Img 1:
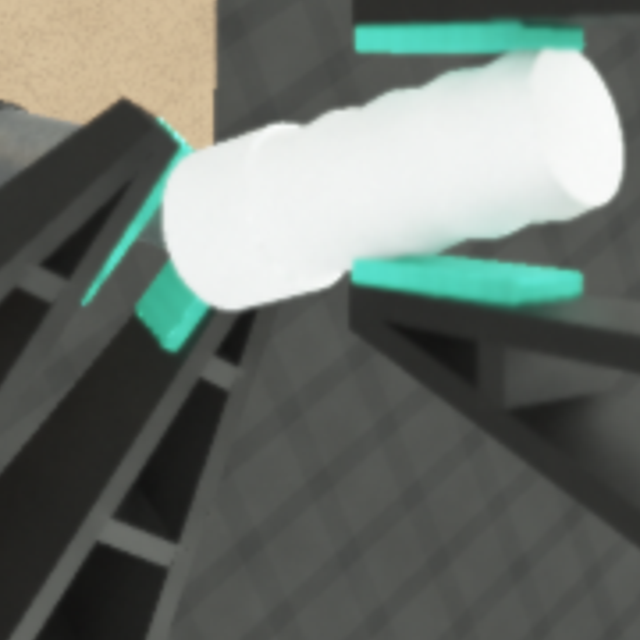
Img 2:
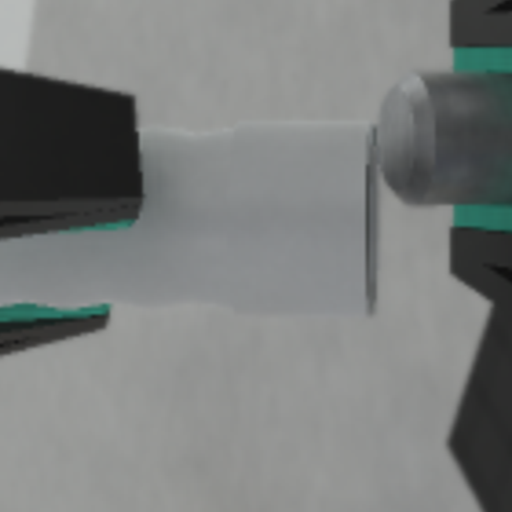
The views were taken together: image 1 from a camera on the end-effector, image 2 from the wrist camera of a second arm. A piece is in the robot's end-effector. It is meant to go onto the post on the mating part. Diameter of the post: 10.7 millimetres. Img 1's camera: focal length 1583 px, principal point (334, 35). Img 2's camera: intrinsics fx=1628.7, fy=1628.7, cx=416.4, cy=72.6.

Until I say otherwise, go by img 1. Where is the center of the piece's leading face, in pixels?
(219, 229)
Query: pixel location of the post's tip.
(257, 218)
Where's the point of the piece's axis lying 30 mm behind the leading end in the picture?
(480, 152)
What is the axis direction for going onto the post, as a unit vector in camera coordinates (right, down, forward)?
[-0.65, -0.07, 0.76]
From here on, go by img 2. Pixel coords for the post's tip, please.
(395, 139)
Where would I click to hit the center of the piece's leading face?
(374, 218)
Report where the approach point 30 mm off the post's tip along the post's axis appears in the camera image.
(6, 145)
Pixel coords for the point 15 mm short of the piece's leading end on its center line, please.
(178, 217)
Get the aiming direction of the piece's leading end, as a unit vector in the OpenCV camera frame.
[1.00, 0.00, -0.02]
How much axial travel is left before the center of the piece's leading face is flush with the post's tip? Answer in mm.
3.0 mm
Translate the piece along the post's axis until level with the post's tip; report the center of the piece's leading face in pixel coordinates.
(410, 217)
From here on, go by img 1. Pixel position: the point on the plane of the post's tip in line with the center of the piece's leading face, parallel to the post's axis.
(200, 224)
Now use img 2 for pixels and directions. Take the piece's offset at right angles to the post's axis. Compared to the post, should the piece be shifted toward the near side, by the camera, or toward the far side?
Toward the far side, 2.8 mm.
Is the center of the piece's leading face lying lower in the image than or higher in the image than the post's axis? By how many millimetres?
lower, 6.1 mm
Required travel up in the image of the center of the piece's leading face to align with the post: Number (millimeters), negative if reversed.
6.1
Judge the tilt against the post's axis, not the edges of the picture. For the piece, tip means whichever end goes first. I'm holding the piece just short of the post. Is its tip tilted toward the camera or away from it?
Toward the camera.
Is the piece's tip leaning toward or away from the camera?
It's leaning toward the camera.
